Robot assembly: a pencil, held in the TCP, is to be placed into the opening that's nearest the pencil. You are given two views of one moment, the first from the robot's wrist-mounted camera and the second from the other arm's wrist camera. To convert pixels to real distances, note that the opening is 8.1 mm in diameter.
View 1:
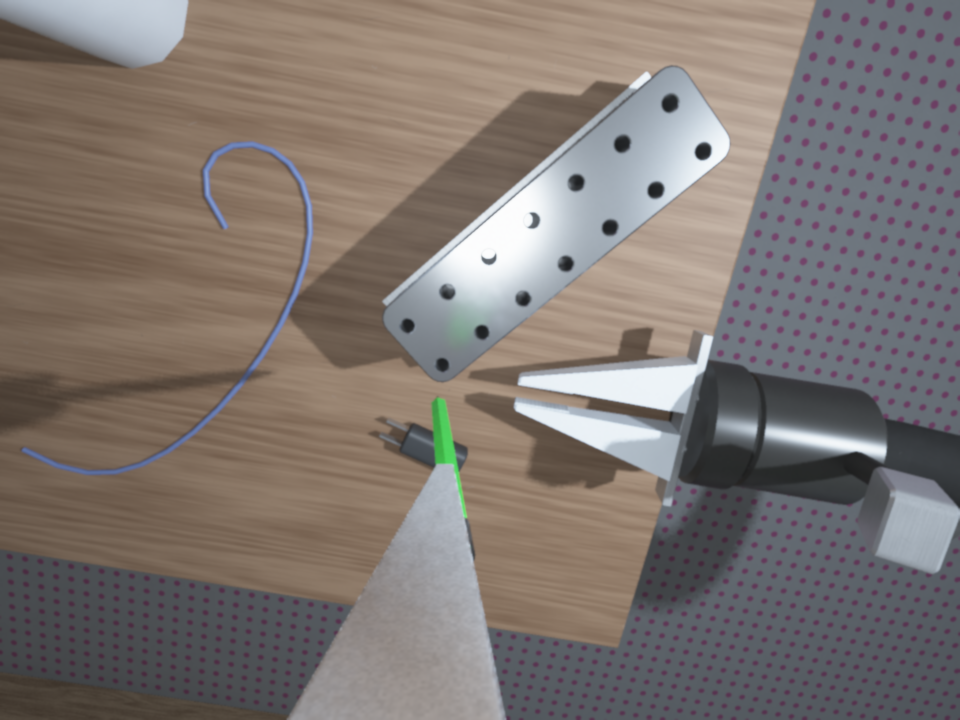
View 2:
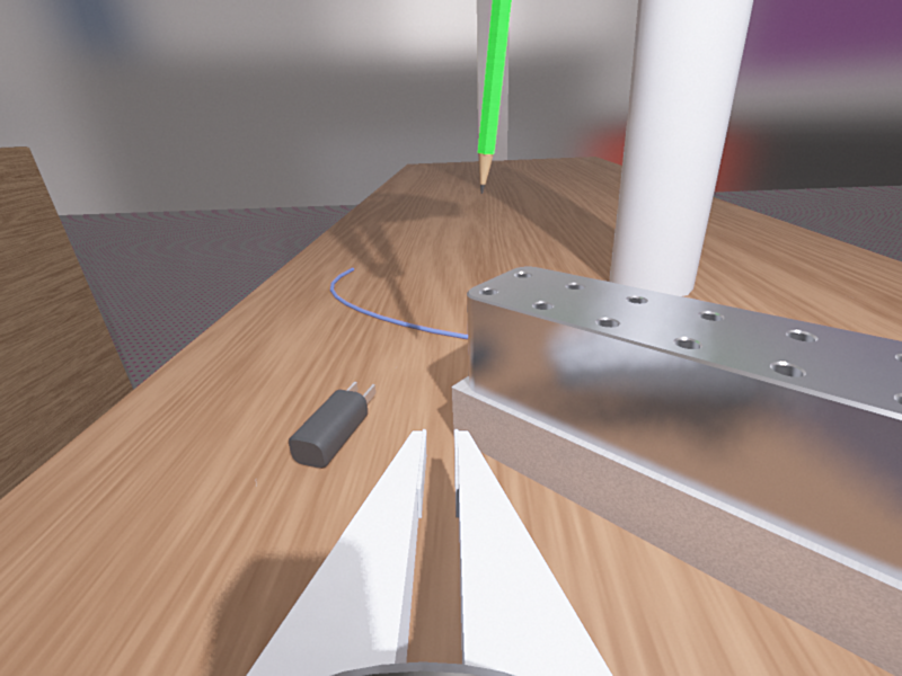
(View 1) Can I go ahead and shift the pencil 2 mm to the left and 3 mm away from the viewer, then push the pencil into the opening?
No. That move goes the wrong way. Tilt the pencil's tail end 5° to the left and 7° away from the viewer, pivoting on its leading end. Move the pencil 2 mm to the left and 3 mm toward the viewer. Then slide it straight in.
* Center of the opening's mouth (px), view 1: [442, 365]
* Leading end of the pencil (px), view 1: [437, 396]
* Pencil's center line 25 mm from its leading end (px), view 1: [439, 409]
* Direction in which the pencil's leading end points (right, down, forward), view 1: [-0.11, -0.17, 0.98]
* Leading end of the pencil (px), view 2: [481, 193]
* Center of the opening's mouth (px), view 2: [488, 291]
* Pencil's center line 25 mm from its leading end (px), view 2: [488, 129]
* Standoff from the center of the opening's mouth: 45 mm
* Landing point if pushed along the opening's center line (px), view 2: [482, 292]
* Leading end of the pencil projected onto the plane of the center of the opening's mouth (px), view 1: [444, 370]
